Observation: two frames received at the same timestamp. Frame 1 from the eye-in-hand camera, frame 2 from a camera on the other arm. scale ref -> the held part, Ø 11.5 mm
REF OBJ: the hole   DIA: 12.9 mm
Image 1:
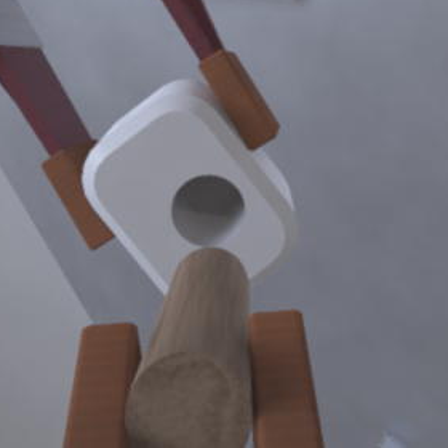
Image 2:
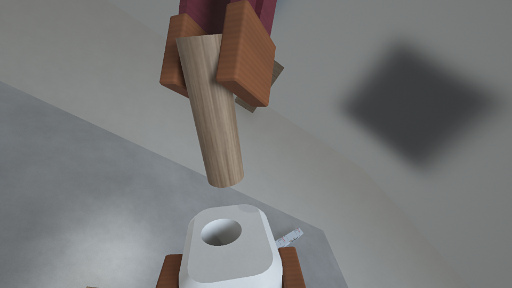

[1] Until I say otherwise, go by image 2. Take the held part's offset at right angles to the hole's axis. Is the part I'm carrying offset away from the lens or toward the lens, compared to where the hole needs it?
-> It's offset away from the lens.
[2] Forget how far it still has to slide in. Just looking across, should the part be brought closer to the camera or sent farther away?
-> closer
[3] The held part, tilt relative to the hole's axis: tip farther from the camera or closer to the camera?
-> farther
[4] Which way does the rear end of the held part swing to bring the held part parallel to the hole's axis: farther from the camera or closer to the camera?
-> farther
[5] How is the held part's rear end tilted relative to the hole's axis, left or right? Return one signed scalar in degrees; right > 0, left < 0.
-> -5
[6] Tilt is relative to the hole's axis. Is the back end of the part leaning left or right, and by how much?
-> Left, 5°
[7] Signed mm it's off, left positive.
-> -2.8 mm
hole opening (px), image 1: [208, 211]
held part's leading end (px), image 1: [210, 286]
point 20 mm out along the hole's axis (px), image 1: [202, 258]
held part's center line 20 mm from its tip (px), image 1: [202, 335]
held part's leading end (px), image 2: [226, 176]
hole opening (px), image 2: [221, 231]
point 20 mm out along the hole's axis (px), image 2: [216, 174]
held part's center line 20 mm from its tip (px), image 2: [215, 116]
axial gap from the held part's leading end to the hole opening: 16.4 mm
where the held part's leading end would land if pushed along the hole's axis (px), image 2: [229, 220]
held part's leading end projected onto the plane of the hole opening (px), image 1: [214, 243]
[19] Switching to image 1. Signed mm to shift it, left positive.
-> 1.6 mm
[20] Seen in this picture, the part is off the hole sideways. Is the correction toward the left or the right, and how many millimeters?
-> Toward the left, 1.6 mm
